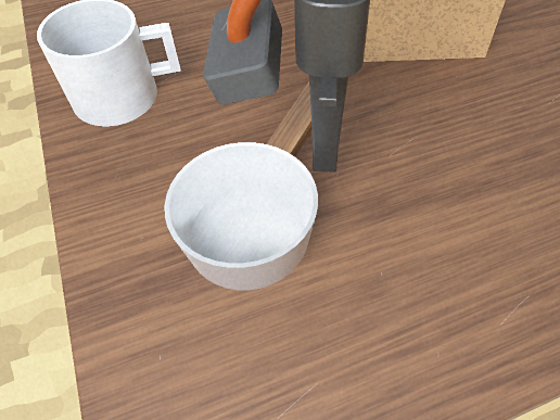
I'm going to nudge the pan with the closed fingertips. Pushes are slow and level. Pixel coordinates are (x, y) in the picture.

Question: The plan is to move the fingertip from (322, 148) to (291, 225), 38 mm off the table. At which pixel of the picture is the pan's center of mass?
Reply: (250, 213)

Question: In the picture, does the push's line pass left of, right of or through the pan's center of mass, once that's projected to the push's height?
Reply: Right of it

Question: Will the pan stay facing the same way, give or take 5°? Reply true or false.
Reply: false
